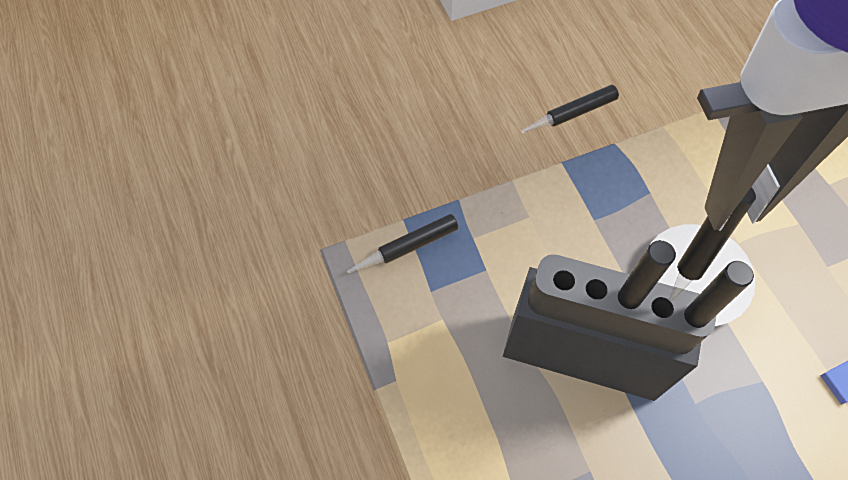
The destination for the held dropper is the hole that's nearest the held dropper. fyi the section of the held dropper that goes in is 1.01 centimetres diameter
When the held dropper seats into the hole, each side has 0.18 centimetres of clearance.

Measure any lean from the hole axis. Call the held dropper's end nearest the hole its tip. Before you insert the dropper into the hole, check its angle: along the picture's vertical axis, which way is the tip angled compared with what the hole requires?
Down
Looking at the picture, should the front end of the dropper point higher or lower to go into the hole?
higher
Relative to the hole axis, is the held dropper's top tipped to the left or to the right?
right
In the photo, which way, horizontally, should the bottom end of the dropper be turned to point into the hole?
Right
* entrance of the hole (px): (662,307)
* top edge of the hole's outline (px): (660,297)
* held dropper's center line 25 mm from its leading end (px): (685,276)
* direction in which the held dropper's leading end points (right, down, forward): [-0.08, 0.60, 0.79]
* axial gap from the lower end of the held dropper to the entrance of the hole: 12.2 mm
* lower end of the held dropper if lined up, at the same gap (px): (668,300)
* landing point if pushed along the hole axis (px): (664,307)
